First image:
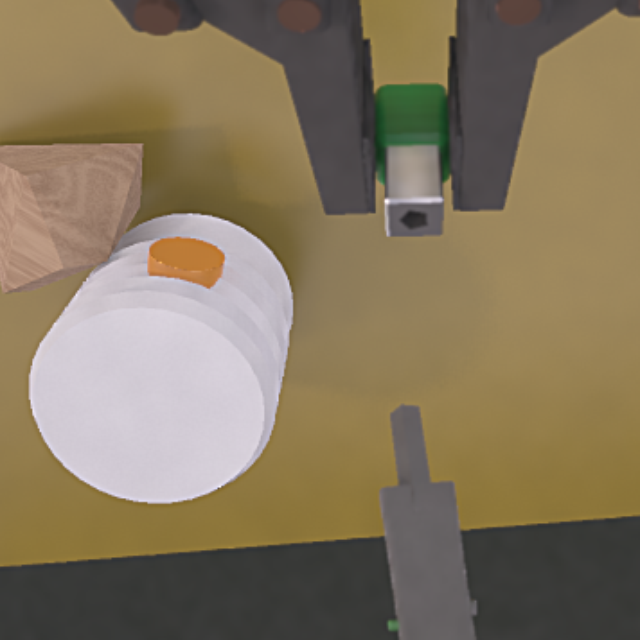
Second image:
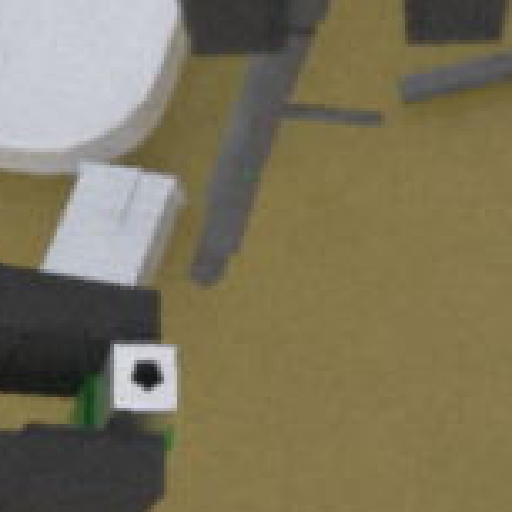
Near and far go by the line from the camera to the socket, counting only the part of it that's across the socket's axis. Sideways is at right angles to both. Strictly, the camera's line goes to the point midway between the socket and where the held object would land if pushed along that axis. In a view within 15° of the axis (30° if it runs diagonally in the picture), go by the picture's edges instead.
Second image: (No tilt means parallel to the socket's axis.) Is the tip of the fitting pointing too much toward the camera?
Yes
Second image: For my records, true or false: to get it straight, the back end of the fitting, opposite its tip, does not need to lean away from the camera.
True
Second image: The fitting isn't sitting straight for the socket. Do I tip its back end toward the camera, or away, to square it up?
Toward
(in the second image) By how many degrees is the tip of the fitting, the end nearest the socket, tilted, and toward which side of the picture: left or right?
5° to the right
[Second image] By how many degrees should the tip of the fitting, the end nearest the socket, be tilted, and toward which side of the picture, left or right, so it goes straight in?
5° to the left
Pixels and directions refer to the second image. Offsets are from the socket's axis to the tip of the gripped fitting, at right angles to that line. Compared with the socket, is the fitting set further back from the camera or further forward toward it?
Further forward
